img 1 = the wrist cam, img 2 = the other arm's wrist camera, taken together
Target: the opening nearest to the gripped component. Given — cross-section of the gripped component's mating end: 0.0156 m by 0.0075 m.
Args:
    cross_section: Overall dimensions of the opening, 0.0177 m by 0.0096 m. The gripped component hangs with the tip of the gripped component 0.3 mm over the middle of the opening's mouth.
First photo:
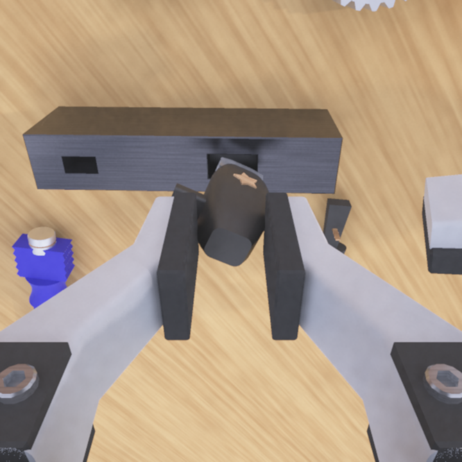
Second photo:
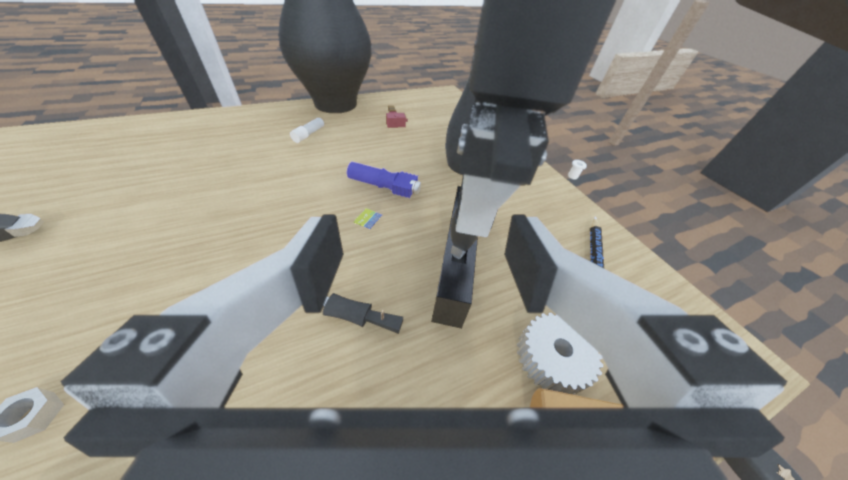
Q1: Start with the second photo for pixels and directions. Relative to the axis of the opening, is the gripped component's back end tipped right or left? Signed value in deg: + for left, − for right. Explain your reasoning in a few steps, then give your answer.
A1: Tip at (459, 254)
10 mm back along its center line: (462, 244)
If it were straight, that would be at (462, 244)
The difference has a component of 0.3 px right
At about 1.55 px/mm, that's 0.3 / 1.55 = 0.2 mm
Its back end leans asin(0.2 / 10) = 1° that way, so its tip points left
So: -1
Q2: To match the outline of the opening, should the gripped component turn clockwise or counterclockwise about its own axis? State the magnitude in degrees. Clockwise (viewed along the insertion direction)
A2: Counterclockwise, 24°
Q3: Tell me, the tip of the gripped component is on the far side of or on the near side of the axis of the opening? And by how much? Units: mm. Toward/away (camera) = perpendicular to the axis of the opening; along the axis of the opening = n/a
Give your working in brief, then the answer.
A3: The second photo: tip at (459, 254), opening at (460, 252)
The first photo: tip at (239, 168), opening at (232, 167)
Let g be the gap along the axis, d the offset away from the second photo's camera, and s the offset to the right in the second photo
s ≈ -0.1 mm
In the second photo it looks -1.6 mm out along the axis: 0.65 g + 0.76 d = -1.6
In the first photo it looks 2.4 mm across the axis (right is positive): -1.0 d + 0.03 s = 2.4
Solving: g = 0.3 mm, d = -2.4 mm
So: Near side, 2.4 mm
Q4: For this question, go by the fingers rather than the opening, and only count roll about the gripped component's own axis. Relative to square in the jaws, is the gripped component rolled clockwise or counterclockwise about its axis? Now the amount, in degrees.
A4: Clockwise, 24°
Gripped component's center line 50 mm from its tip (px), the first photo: (228, 244)
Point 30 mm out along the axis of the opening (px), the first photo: (229, 208)
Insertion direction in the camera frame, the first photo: [0.03, -0.54, 0.84]
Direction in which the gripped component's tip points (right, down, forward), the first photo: [0.07, -0.52, 0.85]
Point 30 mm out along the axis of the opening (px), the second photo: (468, 220)
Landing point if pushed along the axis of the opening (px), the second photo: (459, 254)
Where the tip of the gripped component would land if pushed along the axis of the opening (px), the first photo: (239, 168)
